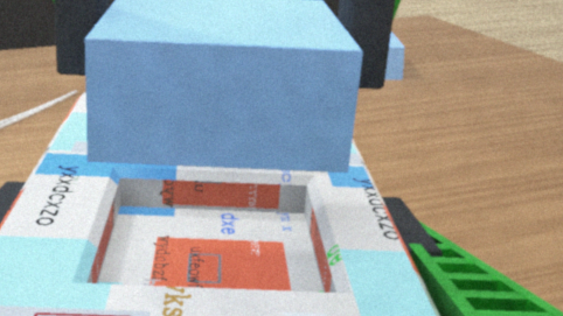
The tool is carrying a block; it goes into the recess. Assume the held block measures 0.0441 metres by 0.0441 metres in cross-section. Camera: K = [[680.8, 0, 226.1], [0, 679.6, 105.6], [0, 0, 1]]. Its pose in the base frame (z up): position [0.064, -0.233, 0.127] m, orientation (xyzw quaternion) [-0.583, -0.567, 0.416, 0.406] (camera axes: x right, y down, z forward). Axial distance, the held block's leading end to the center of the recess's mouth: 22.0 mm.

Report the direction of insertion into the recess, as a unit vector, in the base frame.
[-0.01, -0.08, -1.00]

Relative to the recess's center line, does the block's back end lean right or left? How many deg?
0°

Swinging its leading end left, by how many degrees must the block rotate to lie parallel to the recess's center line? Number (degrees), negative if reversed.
0

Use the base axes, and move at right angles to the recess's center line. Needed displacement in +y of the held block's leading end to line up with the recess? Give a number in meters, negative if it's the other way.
0.000

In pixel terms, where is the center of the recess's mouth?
[213, 219]

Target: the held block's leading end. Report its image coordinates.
[218, 121]

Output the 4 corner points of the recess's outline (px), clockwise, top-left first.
[120, 170], [307, 178], [338, 286], [85, 276]

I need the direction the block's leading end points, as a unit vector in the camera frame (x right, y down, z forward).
[-0.05, 0.94, 0.33]

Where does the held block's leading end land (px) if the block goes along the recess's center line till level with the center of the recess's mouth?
[213, 219]

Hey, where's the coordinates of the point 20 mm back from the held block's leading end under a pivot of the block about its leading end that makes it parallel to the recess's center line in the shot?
[223, 23]
